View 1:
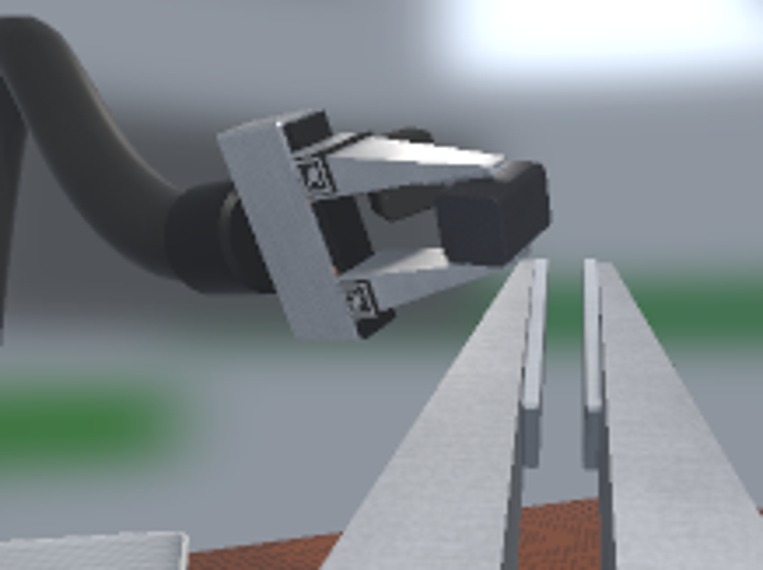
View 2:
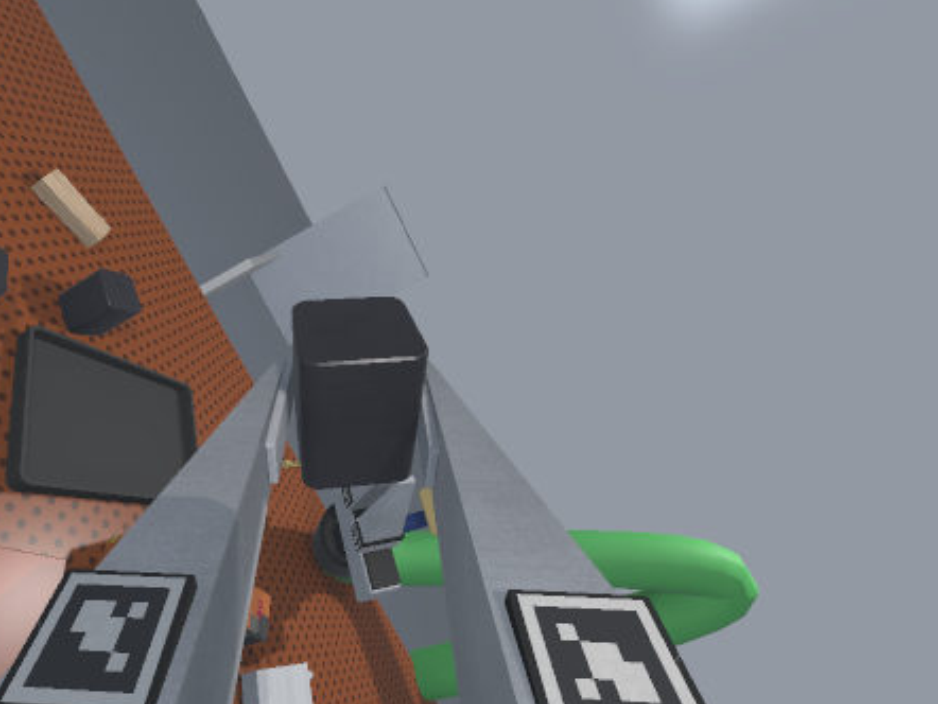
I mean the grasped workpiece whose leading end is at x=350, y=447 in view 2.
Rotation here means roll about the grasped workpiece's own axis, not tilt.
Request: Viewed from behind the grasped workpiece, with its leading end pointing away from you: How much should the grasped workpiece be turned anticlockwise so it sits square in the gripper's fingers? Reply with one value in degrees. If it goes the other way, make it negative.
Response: -10
